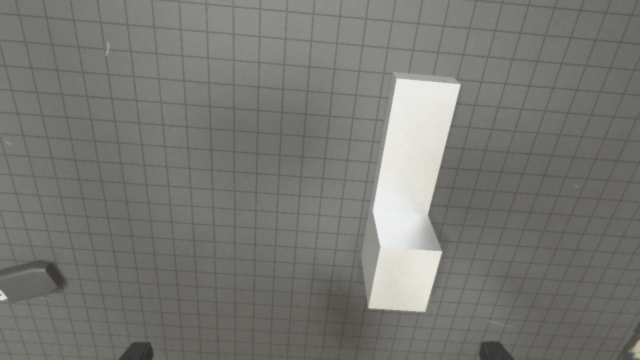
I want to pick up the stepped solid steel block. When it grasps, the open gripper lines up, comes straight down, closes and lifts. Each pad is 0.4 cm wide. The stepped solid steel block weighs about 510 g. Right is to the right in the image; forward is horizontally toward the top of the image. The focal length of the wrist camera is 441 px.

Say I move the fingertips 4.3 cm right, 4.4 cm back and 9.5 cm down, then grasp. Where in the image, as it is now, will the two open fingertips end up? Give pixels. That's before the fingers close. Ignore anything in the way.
[327, 247] and [489, 247]

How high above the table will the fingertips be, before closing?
3.6 cm

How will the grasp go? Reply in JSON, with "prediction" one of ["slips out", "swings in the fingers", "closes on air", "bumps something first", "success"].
{"prediction": "success"}

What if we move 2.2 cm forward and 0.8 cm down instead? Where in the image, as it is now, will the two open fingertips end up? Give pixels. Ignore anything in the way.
[146, 250] and [485, 249]

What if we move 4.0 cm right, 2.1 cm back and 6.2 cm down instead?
[323, 251] and [524, 251]

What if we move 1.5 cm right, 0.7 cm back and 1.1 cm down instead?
[227, 332] and [516, 331]
